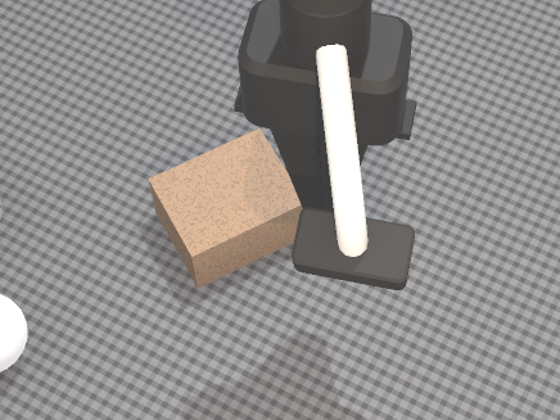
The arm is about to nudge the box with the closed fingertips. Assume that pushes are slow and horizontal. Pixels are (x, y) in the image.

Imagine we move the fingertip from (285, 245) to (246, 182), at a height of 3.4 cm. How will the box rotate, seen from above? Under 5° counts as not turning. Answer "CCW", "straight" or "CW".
CCW
